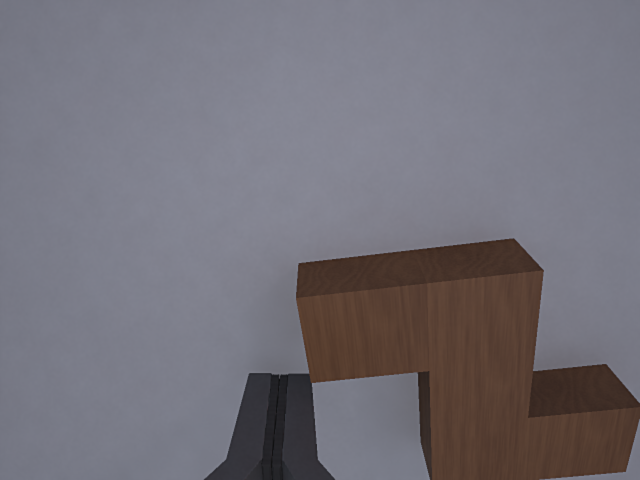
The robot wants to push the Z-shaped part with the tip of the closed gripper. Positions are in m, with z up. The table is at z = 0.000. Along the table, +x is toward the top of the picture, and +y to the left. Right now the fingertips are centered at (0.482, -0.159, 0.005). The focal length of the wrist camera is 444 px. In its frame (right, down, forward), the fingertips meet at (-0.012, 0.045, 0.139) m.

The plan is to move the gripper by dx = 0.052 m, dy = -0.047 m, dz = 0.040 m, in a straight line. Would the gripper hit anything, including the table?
Yes.

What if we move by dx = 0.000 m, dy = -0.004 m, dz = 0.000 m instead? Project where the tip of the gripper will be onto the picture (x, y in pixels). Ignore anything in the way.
(293, 384)
